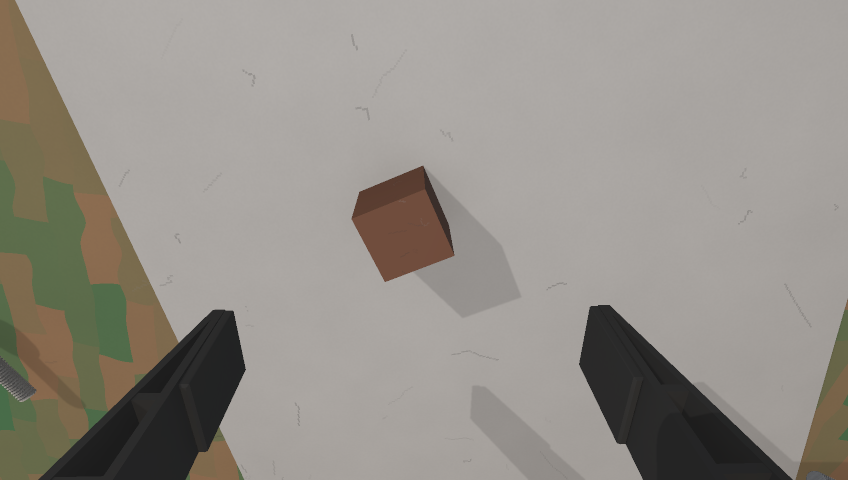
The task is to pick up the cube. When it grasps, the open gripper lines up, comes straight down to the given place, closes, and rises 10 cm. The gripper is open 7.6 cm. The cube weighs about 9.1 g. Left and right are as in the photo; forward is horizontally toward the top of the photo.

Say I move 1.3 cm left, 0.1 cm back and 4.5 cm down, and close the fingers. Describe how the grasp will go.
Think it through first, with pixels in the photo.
Open fingertips: [245, 251] and [491, 249]
Their height above the table: 0.9 cm
Way in: clear.
The fingers overlap it by 1.2 cm from their tips.
Width at the pads: 2.2 cm
Once gripped, the pads press on it about 5° from head-on.
Weight: about 9.1 g
Center of mass: [404, 222], 0.8 cm horizontally from the middle of where it's gripped
The pads can hold that.
Answer: It's held firmly, and lifts cleanly.

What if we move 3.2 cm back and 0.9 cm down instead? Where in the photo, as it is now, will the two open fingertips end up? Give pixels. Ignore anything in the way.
[272, 415] and [554, 410]

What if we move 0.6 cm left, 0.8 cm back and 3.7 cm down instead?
[264, 284] and [517, 281]

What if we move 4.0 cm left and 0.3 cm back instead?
[59, 354] and [403, 349]
